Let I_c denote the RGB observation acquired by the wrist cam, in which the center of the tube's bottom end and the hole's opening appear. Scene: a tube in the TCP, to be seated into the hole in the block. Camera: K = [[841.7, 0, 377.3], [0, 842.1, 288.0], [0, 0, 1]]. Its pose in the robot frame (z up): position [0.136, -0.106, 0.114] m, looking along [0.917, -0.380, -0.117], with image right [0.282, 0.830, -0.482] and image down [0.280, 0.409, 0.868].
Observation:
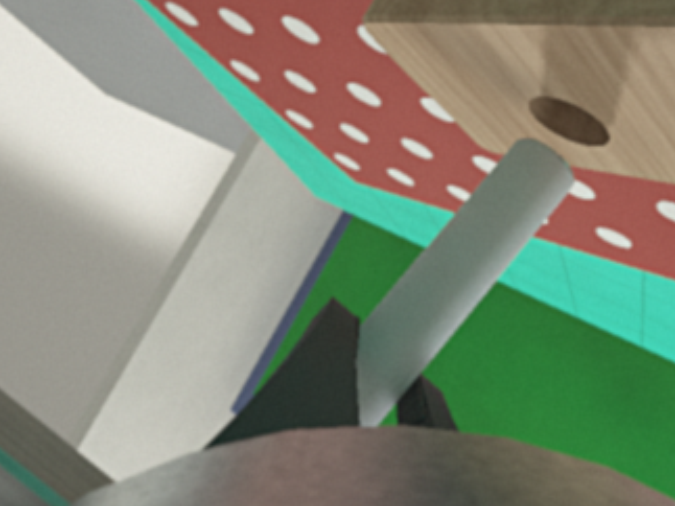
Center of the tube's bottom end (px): (547, 160)
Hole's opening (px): (568, 122)
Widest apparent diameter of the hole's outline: 89 px
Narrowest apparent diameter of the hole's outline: 35 px
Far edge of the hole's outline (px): (560, 136)
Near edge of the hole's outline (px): (577, 105)
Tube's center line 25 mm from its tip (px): (469, 254)
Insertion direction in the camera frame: [0.48, -0.87, 0.12]
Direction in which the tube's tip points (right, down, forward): [0.64, -0.76, 0.13]
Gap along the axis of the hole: 8.8 mm
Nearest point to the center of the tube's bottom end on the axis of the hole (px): (548, 159)
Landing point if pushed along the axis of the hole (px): (567, 123)
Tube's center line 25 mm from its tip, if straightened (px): (488, 268)

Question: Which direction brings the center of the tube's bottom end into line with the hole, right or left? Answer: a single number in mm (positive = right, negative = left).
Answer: 0.2

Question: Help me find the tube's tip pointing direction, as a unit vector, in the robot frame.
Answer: [0.09, 0.17, -0.98]

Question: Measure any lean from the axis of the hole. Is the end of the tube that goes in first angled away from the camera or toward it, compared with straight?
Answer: away

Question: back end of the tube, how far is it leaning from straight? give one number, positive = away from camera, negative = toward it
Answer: -2°

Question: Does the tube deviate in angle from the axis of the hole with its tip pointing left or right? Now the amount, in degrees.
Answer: 11 degrees right

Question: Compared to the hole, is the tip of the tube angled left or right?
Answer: Right.

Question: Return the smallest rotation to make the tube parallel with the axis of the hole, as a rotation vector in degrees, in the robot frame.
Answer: [-10, 5, 0]

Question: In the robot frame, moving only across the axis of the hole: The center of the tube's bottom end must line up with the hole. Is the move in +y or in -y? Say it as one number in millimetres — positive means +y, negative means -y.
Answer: 0.4

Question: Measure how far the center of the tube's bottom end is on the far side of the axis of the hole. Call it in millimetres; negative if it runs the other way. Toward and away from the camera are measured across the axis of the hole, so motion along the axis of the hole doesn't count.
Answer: 0.8

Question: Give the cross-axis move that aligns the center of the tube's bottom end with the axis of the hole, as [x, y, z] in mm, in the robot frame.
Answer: [-0.7, 0.4, 0.0]
